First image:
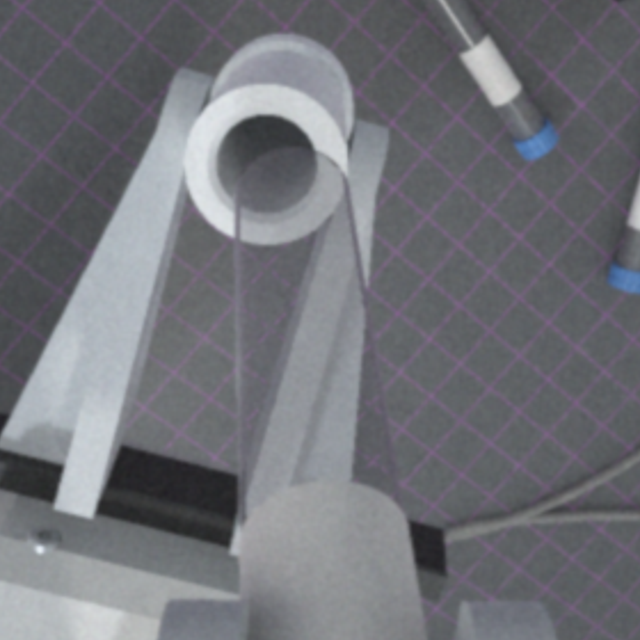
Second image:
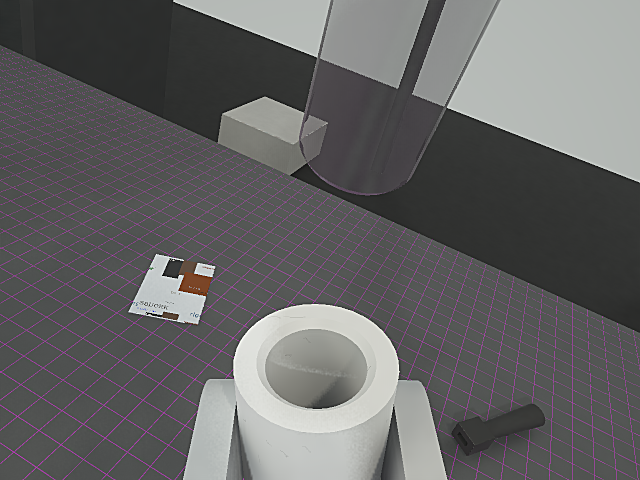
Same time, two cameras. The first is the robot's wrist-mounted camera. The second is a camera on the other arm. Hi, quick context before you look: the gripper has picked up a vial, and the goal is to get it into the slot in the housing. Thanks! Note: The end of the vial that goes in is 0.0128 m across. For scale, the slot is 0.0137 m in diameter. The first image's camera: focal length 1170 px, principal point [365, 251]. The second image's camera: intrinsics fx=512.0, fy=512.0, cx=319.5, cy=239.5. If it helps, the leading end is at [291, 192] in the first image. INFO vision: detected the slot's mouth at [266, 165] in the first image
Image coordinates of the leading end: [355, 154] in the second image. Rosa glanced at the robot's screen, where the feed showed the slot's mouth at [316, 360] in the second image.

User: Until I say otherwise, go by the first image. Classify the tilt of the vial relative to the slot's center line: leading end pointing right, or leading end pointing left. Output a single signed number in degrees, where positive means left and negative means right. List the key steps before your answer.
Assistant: Leading end at [291, 192]
50 mm back along its center line: [324, 543]
If it were straight, that would be at [266, 348]
The difference has a component of 53.4 px right
At about 13.84 px/mm, that's 53.4 / 13.84 = 3.9 mm
Its rear end leans asin(3.9 / 50) = 4° that way, so its leading end points left
So: 4
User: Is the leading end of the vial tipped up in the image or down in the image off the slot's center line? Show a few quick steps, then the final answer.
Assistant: Leading end at [291, 192]
50 mm back along its center line: [324, 543]
If it were straight, that would be at [266, 348]
The difference has a component of 213.8 px down in the image
At about 12.71 px/mm, that's 213.8 / 12.71 = 16.8 mm
Its rear end leans asin(16.8 / 50) = 20° that way, so its leading end points up in the image
So: Up
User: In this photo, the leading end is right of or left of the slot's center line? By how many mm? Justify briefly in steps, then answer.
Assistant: Leading end at [291, 192], slot at [266, 165]
Gap along the axis ≈ 28.2 mm
Pushed straight in, it lands at [299, 146]
Its miss has a component of 33.2 px right
Scale that way ≈ 7.49 px/mm
Offset = 33.2 / 7.49 = 4.4 mm
So: Right, 4.4 mm
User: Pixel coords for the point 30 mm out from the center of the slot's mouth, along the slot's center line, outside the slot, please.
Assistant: [250, 219]
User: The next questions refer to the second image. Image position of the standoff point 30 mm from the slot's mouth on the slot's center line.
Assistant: [324, 154]
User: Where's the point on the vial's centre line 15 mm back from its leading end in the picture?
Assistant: [402, 26]
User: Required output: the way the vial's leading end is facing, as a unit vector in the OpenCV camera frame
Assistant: [-0.21, 0.59, 0.78]
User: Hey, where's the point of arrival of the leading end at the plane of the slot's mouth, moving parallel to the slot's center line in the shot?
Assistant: [341, 339]
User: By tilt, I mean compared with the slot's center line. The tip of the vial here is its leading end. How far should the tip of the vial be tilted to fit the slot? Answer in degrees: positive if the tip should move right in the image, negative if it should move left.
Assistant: +11°
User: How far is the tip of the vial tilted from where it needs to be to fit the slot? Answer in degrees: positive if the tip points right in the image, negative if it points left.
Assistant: -11°
